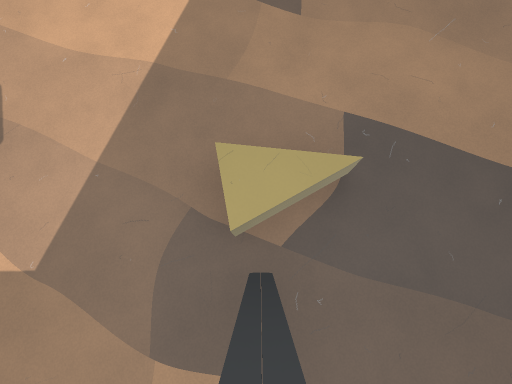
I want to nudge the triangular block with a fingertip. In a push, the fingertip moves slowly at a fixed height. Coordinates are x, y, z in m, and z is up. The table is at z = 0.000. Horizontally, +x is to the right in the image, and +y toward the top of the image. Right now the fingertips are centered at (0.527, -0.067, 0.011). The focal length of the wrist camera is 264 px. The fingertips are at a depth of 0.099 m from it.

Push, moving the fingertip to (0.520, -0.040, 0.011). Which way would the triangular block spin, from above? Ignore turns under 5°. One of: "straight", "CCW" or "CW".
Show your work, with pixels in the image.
The push goes from (260, 279) to (242, 207).
In the image, it goes mostly up.
The center of mass is at (269, 182).
The push's line passes left of the center of mass.
Pushing up, left of the center of mass, turns it clockwise.
Answer: CW
